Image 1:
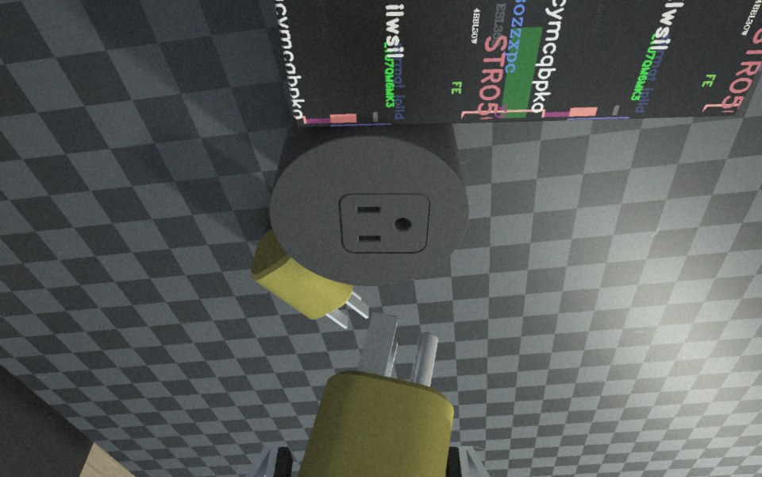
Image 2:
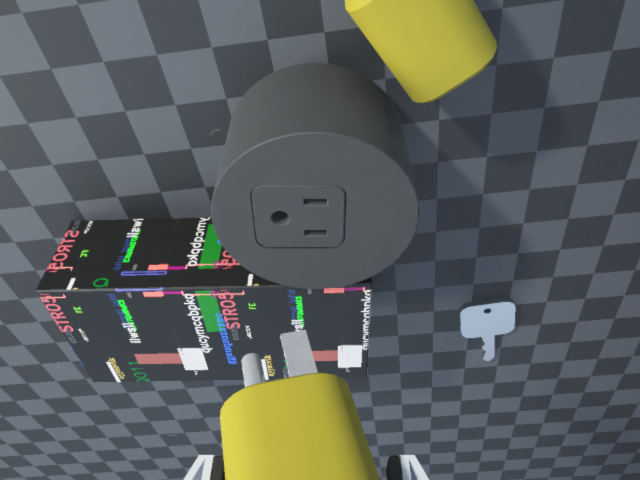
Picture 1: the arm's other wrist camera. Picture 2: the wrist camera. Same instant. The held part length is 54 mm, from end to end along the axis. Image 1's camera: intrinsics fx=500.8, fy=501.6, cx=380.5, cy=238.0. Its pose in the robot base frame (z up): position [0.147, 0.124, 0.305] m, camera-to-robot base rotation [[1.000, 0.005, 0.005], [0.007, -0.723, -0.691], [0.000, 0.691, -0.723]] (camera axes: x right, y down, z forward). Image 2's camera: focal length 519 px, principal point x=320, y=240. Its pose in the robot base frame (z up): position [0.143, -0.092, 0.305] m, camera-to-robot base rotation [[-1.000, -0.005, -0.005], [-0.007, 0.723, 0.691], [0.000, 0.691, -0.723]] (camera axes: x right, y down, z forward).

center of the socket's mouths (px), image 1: x=384, y=224
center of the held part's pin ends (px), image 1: x=405, y=331
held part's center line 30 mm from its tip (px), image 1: x=378, y=453
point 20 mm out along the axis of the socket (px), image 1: x=384, y=270
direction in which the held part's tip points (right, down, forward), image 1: [0.22, -0.76, 0.61]
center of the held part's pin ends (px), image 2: x=274, y=353
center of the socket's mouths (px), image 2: x=299, y=218
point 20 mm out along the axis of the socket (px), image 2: x=297, y=265
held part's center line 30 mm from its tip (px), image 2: x=296, y=462
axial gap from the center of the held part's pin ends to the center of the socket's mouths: 45.8 mm
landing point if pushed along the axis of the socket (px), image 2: x=283, y=230
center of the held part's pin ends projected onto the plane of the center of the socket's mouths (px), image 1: x=400, y=212
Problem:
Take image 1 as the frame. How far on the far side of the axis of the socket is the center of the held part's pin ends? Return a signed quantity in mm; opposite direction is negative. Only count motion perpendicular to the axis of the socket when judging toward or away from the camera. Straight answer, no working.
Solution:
-5.1
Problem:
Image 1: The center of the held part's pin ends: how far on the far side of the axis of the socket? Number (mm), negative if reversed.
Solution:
-5.1
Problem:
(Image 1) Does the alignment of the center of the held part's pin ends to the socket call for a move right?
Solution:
no
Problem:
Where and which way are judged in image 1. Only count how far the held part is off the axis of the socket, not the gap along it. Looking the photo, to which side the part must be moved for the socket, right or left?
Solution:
Left
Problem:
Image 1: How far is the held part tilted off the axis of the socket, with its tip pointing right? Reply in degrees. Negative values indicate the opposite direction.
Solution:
13
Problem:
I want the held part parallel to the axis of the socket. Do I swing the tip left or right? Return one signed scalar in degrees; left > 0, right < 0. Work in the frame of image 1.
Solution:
13
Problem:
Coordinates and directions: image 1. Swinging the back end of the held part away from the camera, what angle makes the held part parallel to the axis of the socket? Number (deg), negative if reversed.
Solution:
-7
